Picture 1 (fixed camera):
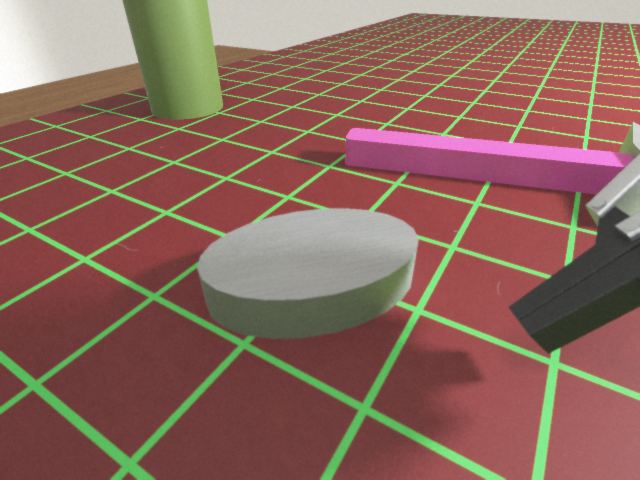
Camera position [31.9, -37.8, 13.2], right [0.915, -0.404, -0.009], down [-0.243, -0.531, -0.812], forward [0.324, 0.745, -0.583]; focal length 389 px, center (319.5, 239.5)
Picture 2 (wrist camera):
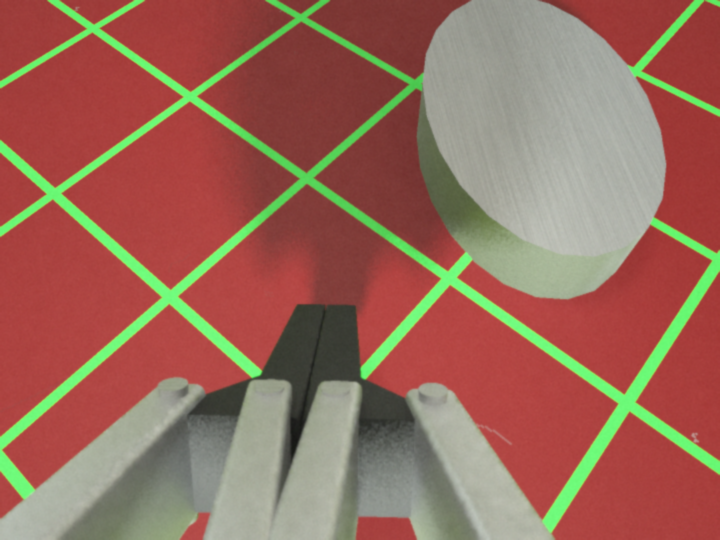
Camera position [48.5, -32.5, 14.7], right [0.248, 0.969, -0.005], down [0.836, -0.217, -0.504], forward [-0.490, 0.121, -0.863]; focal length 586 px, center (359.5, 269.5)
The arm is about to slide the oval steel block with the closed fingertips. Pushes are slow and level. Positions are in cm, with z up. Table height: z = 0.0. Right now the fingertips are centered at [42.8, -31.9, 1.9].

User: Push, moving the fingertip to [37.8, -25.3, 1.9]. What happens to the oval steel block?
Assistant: It slides along with almost no turn.
